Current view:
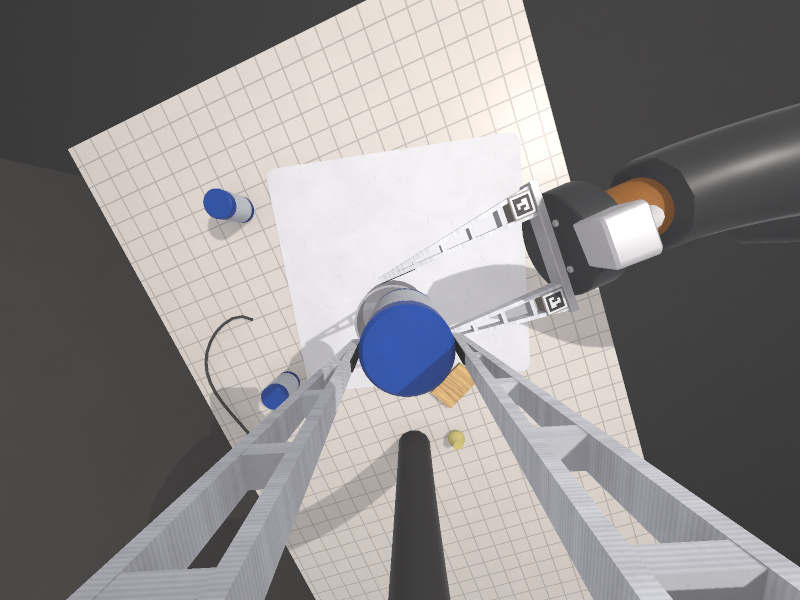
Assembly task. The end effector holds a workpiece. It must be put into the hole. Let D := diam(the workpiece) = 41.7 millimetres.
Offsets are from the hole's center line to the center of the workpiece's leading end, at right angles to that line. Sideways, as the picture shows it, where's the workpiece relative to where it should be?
Too far right

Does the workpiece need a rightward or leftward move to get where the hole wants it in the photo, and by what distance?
Leftward, 7.6 mm

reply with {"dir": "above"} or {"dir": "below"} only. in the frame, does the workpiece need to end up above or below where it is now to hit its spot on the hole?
{"dir": "below"}

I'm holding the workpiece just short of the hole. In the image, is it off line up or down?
up

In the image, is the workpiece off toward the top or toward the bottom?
Top
